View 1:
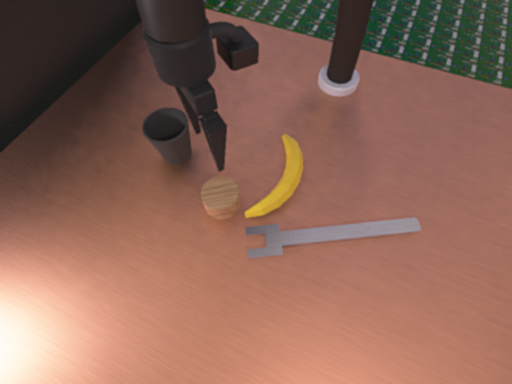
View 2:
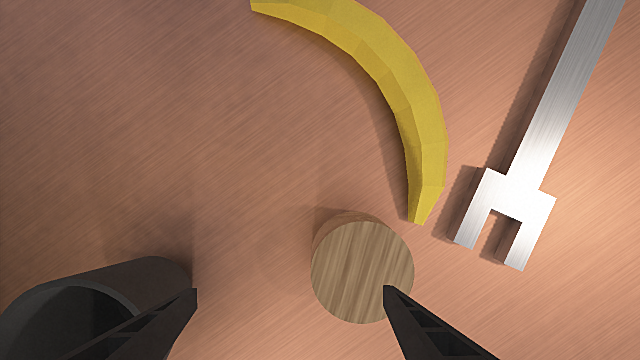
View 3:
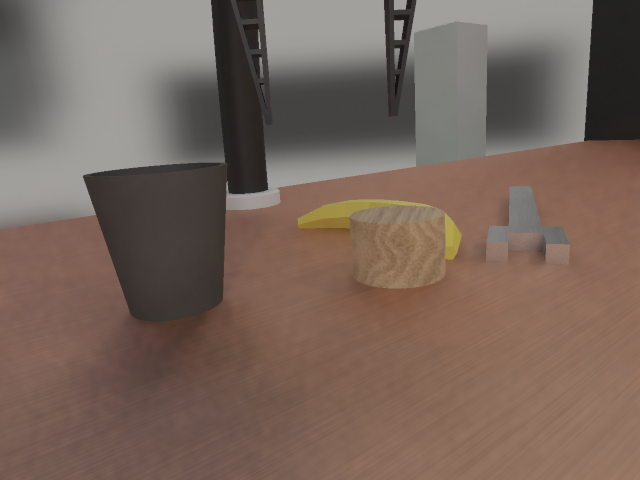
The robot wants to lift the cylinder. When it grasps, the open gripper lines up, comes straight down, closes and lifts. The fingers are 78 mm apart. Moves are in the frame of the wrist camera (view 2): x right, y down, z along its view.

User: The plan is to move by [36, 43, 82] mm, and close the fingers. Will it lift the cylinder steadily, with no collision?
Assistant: No

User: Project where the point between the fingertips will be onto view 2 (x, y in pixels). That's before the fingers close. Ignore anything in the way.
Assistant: [356, 320]

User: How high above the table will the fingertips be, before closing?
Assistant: 27 mm

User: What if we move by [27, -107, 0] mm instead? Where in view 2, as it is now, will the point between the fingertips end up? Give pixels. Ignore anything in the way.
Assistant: [354, 43]

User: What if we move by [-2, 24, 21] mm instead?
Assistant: [289, 332]

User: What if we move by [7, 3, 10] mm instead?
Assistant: [308, 295]

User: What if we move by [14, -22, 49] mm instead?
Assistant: [323, 228]

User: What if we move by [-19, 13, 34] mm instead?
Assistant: [258, 300]

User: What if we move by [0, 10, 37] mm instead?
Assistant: [296, 293]

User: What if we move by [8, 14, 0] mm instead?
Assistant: [309, 329]
